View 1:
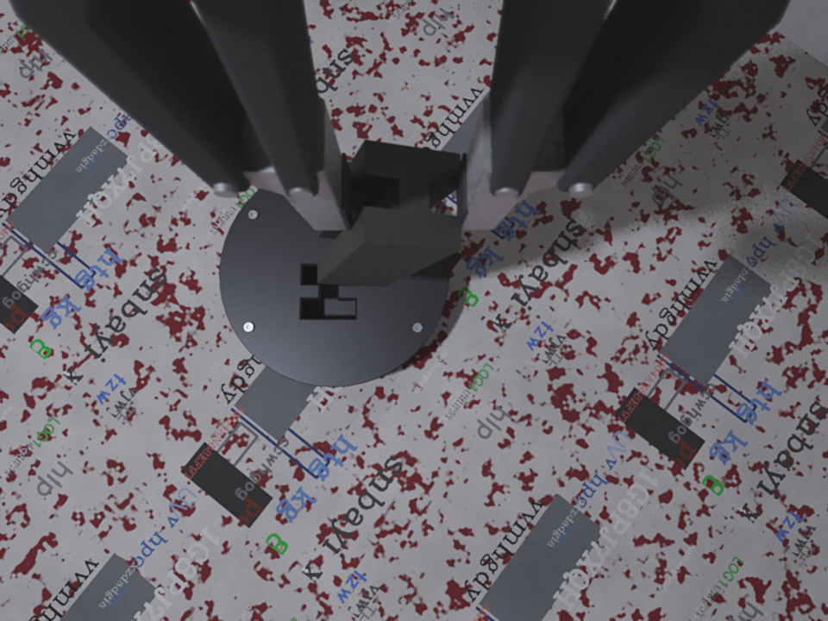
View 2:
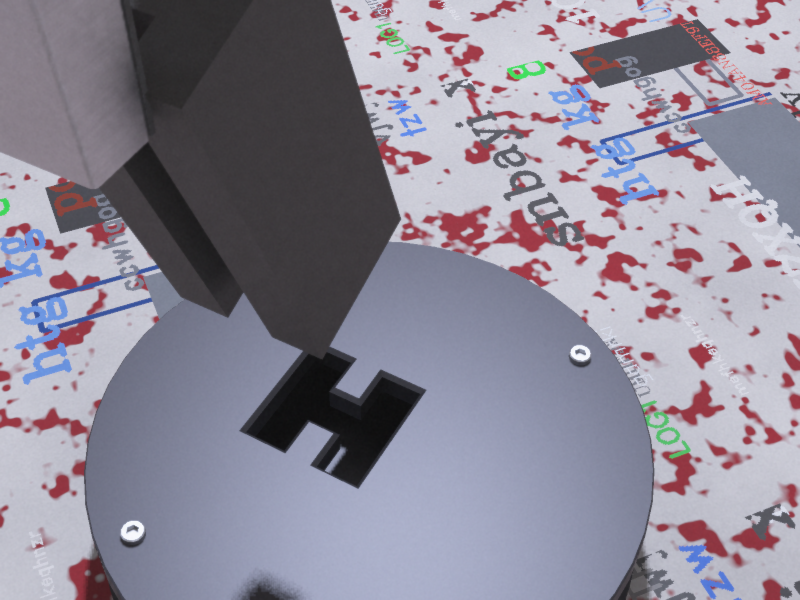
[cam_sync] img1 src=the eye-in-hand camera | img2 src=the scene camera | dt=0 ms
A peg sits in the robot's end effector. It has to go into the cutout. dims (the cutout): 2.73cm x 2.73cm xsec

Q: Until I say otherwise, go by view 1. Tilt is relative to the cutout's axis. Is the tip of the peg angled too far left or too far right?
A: Too far left
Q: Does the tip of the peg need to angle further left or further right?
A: Further right
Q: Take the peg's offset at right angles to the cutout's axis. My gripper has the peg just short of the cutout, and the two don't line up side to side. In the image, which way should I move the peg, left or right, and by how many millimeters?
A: Left, 18.9 mm
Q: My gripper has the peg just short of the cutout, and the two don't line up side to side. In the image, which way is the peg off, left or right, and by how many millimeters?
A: Right, 18.9 mm
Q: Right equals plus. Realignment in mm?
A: -18.9 mm
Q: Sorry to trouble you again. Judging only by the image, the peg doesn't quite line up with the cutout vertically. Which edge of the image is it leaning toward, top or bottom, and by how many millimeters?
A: Top, 5.7 mm
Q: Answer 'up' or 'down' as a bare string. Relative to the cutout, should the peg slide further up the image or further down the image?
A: down
